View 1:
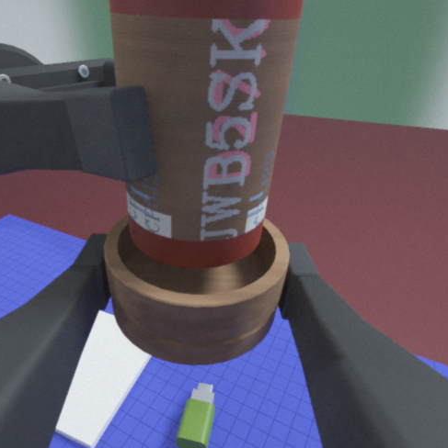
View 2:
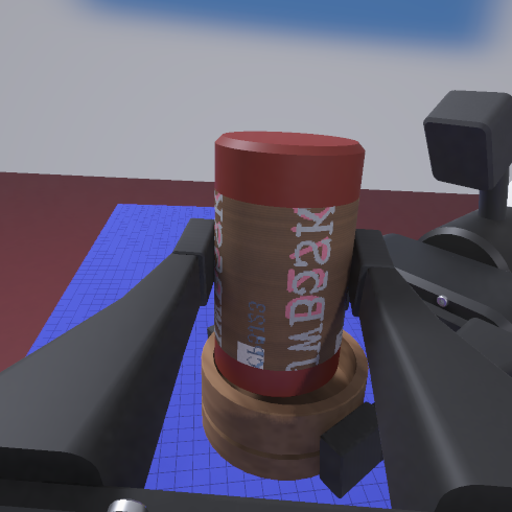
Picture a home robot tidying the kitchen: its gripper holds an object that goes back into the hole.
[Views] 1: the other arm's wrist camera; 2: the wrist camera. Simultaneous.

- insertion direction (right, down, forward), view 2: [-0.05, 0.94, 0.33]
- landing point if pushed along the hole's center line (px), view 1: (195, 232)
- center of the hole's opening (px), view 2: (284, 352)
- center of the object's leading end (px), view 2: (276, 357)
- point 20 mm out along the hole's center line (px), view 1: (199, 183)
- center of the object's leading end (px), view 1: (195, 232)
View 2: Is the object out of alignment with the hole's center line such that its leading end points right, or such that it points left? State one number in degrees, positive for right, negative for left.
0
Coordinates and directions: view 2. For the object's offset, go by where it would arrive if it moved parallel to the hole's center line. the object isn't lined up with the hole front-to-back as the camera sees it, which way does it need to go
back, away from the camera
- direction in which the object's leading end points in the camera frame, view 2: [-0.05, 0.94, 0.33]
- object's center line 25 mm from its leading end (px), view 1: (198, 160)
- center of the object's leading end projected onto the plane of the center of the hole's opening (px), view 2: (276, 357)
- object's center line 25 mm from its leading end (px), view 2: (280, 293)
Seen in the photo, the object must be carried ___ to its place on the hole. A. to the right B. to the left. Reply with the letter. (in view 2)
A
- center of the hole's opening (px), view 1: (196, 240)
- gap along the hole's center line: 0.0002 m
